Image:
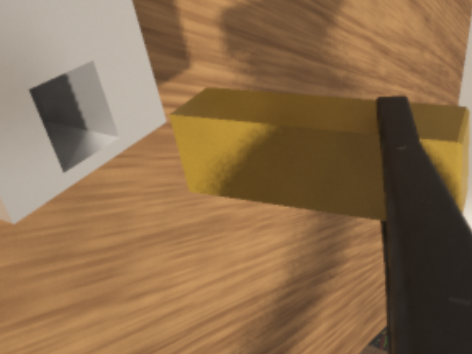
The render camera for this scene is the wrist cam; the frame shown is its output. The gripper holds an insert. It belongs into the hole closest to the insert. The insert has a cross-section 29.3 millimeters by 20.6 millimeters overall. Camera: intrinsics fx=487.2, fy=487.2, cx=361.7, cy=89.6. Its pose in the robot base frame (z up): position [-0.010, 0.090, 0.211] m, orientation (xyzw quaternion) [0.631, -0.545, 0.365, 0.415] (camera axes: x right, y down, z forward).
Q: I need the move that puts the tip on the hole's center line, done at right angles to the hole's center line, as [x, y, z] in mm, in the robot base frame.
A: [0.7, 9.4, 0.0]
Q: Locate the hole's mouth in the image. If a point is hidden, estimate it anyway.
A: (78, 116)
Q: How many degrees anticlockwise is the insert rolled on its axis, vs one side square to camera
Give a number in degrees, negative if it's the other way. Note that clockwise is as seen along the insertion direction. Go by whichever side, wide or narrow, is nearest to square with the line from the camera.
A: +34
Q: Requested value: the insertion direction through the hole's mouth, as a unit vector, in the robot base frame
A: [0.00, 0.00, -1.00]
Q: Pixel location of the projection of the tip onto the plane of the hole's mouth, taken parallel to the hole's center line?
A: (100, 118)
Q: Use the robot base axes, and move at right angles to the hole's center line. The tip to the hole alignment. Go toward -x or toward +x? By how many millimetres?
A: 0.7 mm +x
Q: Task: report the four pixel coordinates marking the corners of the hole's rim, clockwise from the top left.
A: (28, 89), (93, 60), (119, 137), (63, 173)
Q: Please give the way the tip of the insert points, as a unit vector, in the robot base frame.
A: [-0.07, 0.09, -0.99]
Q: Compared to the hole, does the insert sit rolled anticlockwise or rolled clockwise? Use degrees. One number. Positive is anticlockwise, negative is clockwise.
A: -2
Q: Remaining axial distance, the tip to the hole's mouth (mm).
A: 45.9 mm
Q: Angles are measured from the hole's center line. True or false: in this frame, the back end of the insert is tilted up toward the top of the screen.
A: True
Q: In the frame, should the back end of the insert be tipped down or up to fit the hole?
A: down
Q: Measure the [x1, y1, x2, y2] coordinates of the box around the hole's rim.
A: [28, 60, 119, 173]
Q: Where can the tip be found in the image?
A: (195, 138)
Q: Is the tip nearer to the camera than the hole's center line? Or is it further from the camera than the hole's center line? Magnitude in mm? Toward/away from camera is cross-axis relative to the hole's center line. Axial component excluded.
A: 9.3 mm further
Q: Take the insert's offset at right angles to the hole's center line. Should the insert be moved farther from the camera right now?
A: No
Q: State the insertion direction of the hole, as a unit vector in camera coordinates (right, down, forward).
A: [-0.91, -0.13, 0.39]
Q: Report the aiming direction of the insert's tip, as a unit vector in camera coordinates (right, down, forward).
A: [-0.95, -0.07, 0.30]
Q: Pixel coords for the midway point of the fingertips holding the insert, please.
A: (392, 153)
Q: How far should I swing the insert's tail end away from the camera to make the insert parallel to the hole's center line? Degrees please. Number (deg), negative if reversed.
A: -5
